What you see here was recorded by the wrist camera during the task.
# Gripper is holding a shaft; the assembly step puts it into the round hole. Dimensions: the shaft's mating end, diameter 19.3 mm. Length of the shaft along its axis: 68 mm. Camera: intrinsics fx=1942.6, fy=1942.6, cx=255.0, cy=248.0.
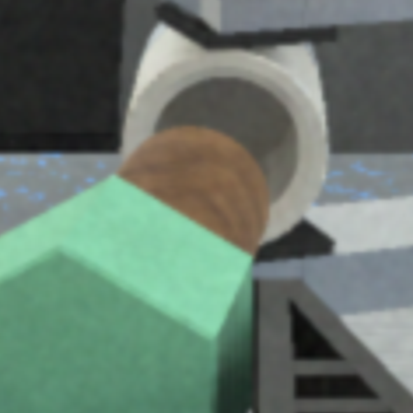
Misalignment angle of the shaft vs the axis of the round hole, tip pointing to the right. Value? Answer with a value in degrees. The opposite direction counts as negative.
+7.8
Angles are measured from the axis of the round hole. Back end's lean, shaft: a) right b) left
b
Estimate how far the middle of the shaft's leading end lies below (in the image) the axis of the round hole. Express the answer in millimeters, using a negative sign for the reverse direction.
-1
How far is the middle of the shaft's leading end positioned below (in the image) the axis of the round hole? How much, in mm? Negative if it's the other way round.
-1
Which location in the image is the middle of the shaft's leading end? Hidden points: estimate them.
(192, 202)
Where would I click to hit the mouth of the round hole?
(225, 152)
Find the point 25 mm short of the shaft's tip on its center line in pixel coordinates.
(154, 265)
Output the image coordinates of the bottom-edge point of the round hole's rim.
(225, 224)
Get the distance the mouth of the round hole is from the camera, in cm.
26.6 cm
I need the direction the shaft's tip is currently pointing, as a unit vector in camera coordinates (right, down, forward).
[0.14, -0.30, 0.94]
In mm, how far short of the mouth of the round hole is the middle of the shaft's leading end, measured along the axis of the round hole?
Can't tell exactly when looking along the axis: about 20 to 47 mm. A side view would help.
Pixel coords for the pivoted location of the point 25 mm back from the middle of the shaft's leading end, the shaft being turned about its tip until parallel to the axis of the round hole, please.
(185, 266)
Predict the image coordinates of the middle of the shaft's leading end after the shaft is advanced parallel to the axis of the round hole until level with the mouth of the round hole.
(198, 142)
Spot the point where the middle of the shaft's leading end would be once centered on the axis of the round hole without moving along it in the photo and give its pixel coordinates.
(221, 213)
